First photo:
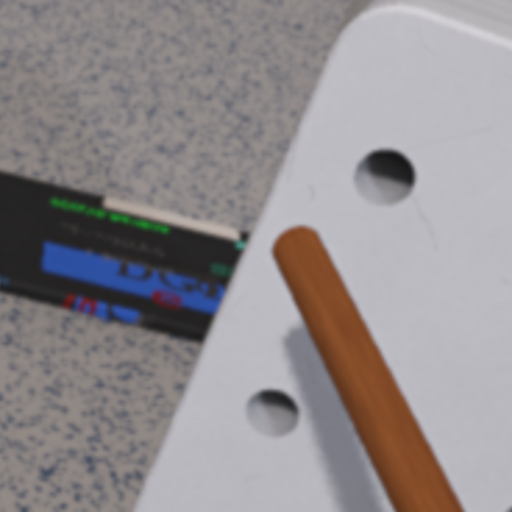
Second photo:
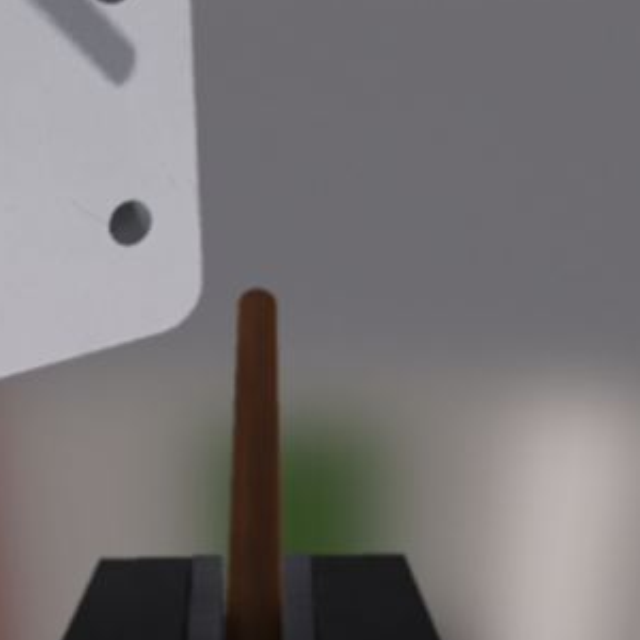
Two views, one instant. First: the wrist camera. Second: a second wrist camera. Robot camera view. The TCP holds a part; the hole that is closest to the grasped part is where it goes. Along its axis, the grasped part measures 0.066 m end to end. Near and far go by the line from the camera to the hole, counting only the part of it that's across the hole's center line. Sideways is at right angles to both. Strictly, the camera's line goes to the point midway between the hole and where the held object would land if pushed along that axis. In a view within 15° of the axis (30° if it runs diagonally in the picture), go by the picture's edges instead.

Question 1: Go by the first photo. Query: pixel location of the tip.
(295, 245)
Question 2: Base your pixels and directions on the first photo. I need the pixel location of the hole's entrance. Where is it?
(384, 177)
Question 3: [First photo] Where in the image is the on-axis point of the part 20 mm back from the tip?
(362, 378)
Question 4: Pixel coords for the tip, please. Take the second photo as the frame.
(257, 305)
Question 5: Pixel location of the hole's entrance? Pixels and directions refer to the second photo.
(130, 223)
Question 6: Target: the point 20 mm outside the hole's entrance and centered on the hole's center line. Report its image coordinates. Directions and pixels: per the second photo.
(216, 286)
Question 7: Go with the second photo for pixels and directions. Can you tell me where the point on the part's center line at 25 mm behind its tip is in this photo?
(256, 429)
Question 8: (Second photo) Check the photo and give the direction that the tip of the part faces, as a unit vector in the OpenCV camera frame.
[0.01, -0.54, 0.84]
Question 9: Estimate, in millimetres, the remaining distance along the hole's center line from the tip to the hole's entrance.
24 mm
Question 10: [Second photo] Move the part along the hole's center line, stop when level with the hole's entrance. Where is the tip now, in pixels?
(150, 226)
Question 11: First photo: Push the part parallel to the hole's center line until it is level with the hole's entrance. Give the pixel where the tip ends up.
(363, 158)
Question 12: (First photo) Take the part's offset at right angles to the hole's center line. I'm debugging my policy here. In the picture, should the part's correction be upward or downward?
Downward
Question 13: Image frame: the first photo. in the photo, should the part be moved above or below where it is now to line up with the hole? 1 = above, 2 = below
2
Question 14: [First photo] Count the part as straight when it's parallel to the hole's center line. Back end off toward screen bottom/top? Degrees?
Toward screen bottom, 6.9°
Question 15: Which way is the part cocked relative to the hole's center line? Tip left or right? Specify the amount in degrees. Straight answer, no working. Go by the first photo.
Left, 30.3 degrees
